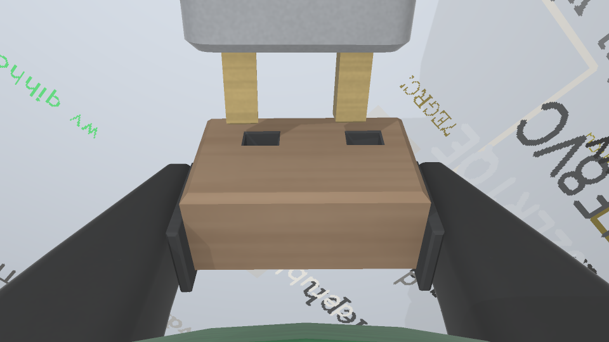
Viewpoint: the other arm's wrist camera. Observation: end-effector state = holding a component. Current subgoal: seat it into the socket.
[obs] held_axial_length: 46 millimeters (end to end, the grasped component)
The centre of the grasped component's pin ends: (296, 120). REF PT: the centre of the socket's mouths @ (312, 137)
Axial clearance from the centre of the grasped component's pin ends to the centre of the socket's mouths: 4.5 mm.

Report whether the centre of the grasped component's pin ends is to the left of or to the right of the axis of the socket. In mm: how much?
3.4 mm left

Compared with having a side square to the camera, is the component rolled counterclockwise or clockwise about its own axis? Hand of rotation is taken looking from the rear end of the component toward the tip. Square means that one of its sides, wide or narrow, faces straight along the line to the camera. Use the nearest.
counterclockwise

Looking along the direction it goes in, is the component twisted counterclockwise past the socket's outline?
Yes.

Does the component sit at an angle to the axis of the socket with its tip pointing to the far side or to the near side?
near side

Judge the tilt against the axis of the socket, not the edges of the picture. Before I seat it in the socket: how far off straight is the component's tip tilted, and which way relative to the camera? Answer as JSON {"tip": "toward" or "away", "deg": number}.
{"tip": "toward", "deg": 6}
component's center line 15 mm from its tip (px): (297, 47)
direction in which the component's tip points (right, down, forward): [-0.03, 0.85, 0.52]
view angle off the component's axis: 65°
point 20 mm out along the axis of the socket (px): (313, 47)
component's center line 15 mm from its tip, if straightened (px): (295, 50)
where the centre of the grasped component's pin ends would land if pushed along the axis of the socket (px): (296, 138)
